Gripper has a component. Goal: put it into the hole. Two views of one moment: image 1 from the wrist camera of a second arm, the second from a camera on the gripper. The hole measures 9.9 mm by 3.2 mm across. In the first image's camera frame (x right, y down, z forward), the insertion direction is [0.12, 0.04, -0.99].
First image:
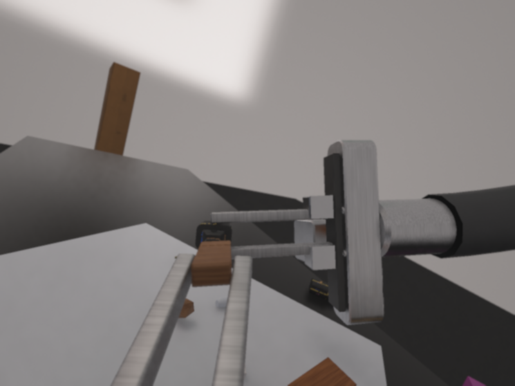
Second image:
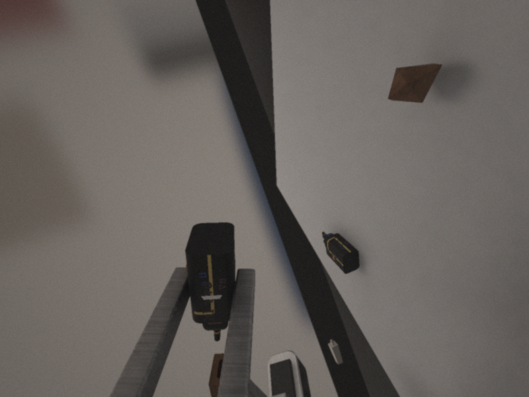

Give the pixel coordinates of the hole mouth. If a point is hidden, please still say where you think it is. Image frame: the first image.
(216, 249)
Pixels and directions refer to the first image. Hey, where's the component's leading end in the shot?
(212, 242)
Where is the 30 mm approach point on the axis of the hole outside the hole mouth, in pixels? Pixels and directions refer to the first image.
(218, 238)
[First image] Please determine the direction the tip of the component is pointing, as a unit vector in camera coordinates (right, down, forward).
[0.13, -0.04, -0.99]
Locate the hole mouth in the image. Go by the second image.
(220, 368)
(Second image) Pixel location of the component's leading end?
(217, 333)
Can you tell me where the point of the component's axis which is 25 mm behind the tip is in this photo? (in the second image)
(215, 294)
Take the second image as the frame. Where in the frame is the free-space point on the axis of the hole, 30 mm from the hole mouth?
(213, 326)
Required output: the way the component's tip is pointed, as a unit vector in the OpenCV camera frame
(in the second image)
[-0.02, 0.93, 0.38]
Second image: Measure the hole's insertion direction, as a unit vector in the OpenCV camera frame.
[0.05, 0.92, 0.39]
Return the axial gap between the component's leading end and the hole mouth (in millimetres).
21.5
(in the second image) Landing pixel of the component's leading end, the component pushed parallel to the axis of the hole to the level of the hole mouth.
(222, 362)
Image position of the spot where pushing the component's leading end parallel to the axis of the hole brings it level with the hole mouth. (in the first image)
(210, 250)
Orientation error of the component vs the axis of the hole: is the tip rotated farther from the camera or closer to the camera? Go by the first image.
closer
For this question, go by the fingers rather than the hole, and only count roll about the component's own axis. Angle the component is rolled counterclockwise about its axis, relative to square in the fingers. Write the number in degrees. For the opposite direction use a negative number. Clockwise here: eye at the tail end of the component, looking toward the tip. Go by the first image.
6
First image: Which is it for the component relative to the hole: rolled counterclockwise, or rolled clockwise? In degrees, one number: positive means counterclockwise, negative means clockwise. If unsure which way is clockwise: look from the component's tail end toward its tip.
6
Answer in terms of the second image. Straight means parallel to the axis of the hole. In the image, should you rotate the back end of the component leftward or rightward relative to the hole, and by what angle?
Leftward, 4°
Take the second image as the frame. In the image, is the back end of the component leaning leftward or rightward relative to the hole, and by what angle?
Rightward, 4°
